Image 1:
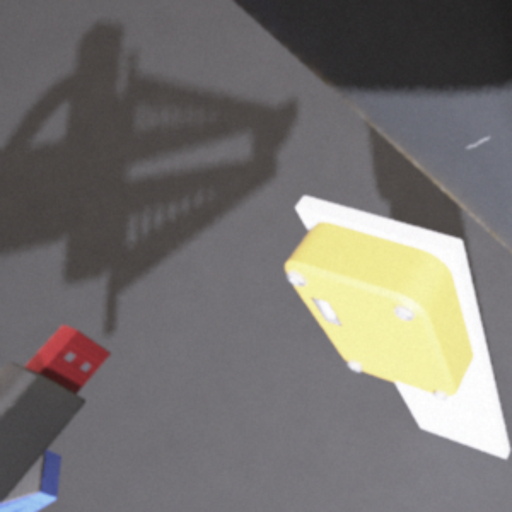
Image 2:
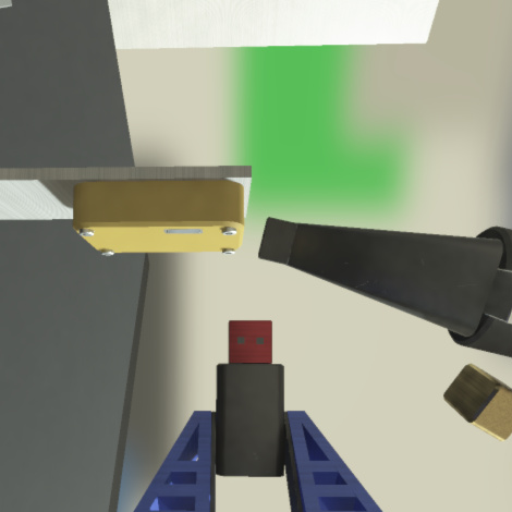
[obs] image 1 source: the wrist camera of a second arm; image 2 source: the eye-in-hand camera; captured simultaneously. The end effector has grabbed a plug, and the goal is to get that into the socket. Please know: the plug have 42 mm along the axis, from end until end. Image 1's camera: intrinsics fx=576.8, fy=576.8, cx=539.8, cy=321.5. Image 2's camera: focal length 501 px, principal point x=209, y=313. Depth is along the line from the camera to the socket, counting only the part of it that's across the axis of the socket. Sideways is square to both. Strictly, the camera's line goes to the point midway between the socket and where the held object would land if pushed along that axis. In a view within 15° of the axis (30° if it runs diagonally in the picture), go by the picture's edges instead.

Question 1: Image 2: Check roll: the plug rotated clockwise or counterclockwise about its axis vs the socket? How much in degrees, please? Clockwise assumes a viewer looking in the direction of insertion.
Clockwise, 1°
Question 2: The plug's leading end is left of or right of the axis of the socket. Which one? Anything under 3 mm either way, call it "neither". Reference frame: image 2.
Right
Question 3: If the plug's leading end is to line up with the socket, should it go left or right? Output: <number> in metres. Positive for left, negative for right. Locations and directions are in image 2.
+0.0210
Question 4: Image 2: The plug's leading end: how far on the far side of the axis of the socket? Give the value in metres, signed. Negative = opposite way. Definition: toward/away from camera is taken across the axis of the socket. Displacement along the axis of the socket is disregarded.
-0.0370
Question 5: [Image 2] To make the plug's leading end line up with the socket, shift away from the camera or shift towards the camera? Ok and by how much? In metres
Away, 0.0370 m
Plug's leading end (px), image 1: x=88, y=339
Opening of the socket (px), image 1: x=327, y=312
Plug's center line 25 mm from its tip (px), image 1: x=6, y=432
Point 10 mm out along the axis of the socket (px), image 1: x=308, y=340
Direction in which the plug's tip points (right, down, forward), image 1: [0.36, -0.81, 0.46]
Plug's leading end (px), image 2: x=249, y=320
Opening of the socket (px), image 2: x=183, y=231
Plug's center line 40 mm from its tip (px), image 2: x=249, y=467
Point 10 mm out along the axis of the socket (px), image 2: x=183, y=258
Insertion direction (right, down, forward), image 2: [0.00, -1.00, 0.10]
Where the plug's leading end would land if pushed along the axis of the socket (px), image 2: x=249, y=197
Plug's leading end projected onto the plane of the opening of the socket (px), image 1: x=183, y=231
